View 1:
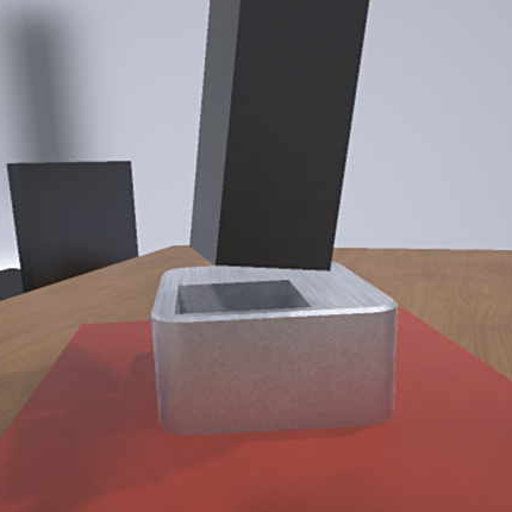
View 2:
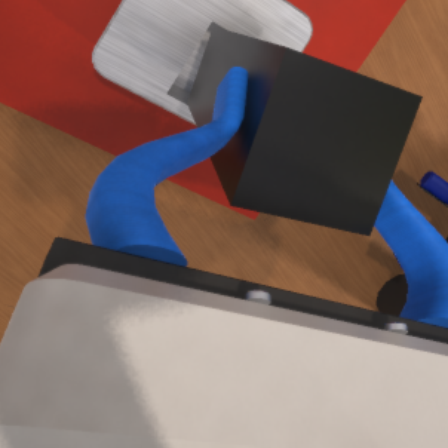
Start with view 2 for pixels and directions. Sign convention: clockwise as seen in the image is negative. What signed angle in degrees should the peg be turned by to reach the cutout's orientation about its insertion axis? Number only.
-12

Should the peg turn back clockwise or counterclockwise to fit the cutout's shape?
clockwise

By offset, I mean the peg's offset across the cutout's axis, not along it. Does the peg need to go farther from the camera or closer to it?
Farther from the camera, by 3 mm.

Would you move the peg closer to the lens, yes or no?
No

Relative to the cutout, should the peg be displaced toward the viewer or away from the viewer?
Away from the viewer

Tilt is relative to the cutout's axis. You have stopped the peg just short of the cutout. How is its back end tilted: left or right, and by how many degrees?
Right, 6°

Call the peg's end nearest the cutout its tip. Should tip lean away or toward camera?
toward

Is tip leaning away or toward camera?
away

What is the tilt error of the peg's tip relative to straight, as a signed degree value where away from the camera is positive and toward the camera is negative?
+5°

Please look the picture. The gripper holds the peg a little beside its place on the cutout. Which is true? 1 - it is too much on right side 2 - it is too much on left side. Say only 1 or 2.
1

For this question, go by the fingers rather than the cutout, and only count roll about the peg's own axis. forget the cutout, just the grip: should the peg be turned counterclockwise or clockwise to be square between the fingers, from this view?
clockwise
